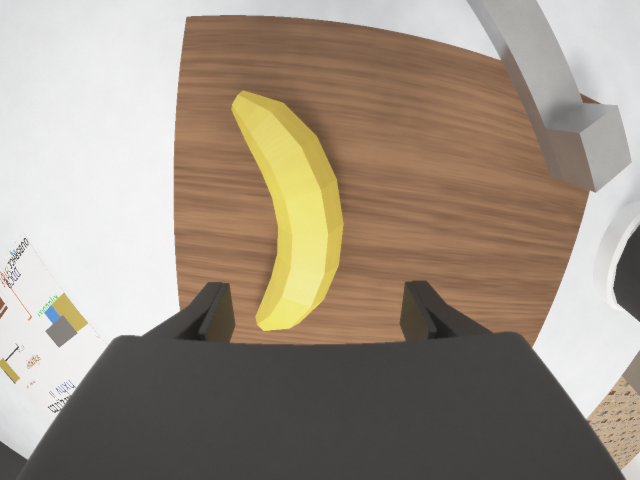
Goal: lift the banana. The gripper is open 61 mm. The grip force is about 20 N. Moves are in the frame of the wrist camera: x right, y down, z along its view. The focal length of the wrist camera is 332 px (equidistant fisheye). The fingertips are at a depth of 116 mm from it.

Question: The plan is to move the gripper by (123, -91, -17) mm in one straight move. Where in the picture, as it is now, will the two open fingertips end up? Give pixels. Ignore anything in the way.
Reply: (548, 72) and (633, 100)

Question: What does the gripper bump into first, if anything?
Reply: Nothing

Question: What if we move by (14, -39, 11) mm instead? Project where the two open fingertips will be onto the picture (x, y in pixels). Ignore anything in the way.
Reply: (274, 198) and (428, 198)

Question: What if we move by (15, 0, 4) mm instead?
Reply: (274, 303) and (435, 299)

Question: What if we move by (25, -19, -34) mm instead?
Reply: (295, 256) and (515, 252)
